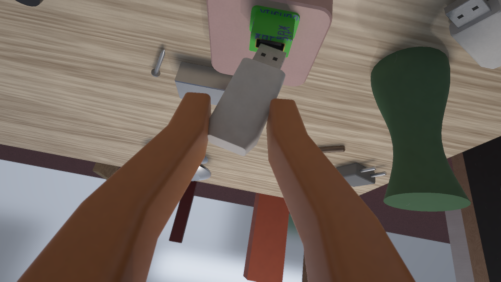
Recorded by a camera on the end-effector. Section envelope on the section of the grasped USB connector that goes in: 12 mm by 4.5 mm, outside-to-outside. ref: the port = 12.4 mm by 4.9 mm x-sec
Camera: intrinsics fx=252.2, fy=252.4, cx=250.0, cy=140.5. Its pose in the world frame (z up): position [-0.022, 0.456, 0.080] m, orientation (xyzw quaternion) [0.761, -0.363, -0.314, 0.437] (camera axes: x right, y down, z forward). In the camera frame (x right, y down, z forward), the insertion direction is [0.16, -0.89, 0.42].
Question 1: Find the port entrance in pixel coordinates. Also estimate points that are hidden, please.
(270, 45)
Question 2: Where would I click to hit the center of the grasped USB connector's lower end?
(272, 51)
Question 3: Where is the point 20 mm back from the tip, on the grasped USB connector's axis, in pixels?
(256, 85)
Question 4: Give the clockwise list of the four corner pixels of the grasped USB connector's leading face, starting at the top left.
(260, 43), (286, 52), (284, 59), (259, 50)
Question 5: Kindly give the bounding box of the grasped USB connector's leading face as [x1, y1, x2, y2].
[259, 43, 286, 59]
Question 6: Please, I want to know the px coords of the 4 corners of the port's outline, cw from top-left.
(256, 38), (284, 43), (282, 52), (255, 47)
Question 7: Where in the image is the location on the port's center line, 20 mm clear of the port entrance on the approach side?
(263, 81)
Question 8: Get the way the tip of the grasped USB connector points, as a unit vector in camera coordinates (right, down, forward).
[0.37, -0.83, 0.42]
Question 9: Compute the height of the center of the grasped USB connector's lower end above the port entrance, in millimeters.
3.2
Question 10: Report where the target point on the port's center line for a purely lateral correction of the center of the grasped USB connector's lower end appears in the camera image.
(269, 51)
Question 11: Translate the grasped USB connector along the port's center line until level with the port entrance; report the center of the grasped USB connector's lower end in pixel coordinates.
(273, 46)
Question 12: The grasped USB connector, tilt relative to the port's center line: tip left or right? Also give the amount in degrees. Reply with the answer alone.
13° right
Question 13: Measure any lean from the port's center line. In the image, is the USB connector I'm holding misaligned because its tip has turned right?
Yes
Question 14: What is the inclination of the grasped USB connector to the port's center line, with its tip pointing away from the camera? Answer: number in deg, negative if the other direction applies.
1
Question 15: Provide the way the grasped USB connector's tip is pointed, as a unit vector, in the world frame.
[0.10, -0.20, -0.98]
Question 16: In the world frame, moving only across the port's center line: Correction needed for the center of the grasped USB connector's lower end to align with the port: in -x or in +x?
-x
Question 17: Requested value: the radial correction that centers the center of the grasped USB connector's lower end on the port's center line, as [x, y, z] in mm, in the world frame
[-0.9, 1.5, 0.0]
